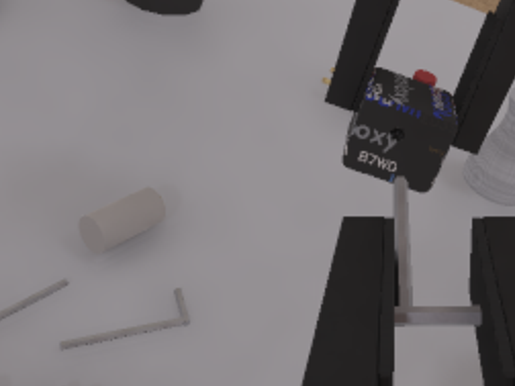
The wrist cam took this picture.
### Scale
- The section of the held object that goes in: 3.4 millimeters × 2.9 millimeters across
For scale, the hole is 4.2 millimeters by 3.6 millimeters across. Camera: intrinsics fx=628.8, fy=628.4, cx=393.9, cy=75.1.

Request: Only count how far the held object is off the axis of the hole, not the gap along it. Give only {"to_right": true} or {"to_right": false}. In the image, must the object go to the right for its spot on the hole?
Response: {"to_right": false}
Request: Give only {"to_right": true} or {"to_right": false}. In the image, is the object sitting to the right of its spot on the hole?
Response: {"to_right": true}
